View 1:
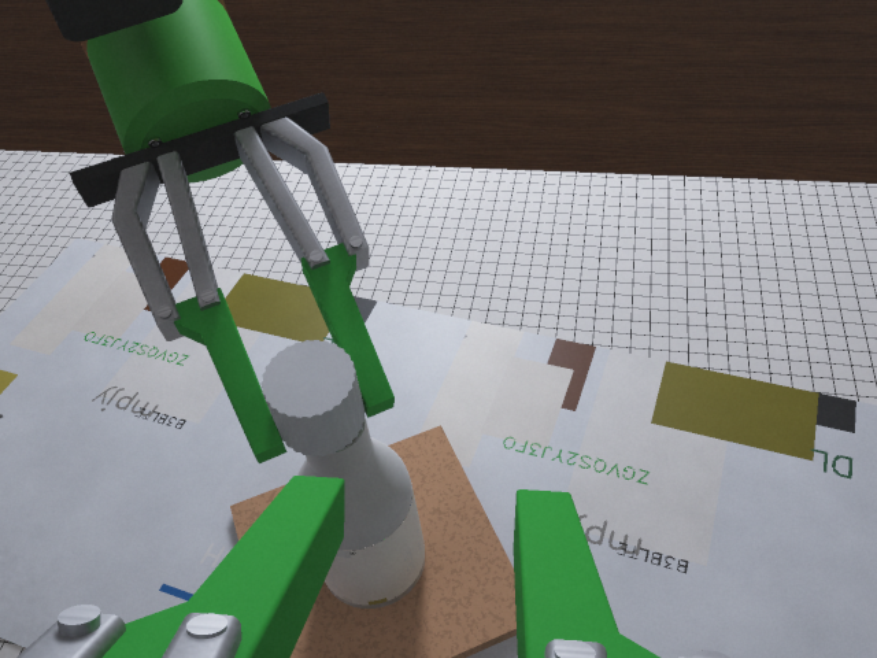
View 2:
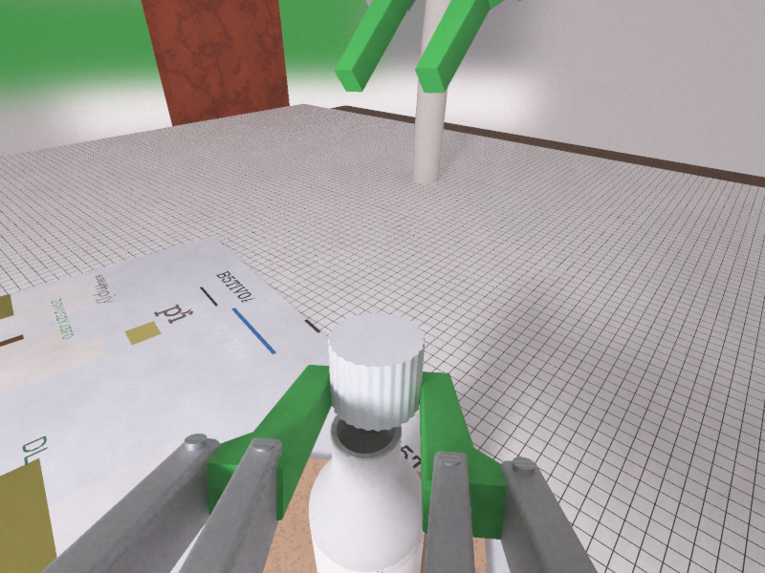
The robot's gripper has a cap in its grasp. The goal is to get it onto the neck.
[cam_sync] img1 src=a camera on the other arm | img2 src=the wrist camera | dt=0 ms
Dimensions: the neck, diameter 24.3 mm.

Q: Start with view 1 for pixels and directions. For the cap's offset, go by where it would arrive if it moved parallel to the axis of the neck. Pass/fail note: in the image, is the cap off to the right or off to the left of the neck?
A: Off to the left
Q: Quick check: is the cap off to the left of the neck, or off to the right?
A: It's off to the left.
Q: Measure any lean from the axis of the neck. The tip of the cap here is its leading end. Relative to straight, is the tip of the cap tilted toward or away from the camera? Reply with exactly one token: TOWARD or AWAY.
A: AWAY
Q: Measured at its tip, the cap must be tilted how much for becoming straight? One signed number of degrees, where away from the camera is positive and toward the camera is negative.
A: -5°
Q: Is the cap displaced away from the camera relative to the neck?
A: No
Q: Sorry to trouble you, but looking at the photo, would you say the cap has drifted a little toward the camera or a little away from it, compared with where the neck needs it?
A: toward
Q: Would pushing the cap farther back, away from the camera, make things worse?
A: No
